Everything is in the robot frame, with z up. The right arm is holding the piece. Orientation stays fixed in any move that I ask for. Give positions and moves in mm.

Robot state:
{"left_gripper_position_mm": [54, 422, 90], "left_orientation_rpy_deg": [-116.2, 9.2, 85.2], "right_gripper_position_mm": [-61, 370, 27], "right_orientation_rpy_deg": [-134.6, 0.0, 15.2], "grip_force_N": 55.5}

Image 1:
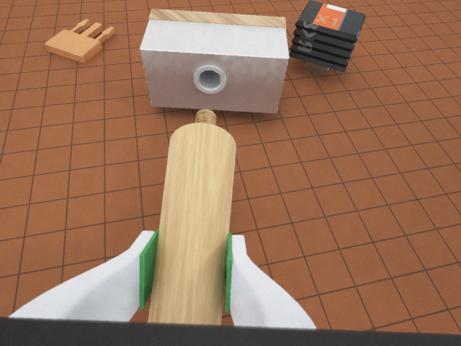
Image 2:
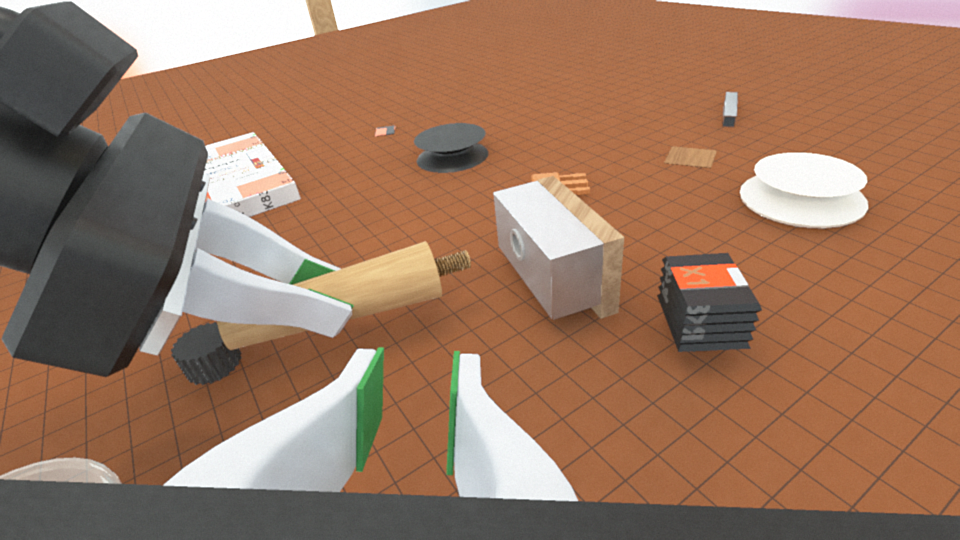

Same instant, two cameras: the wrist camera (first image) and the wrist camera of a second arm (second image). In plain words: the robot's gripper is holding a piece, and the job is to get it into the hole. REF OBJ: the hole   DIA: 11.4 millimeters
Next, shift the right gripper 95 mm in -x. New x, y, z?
[-156, 370, 27]
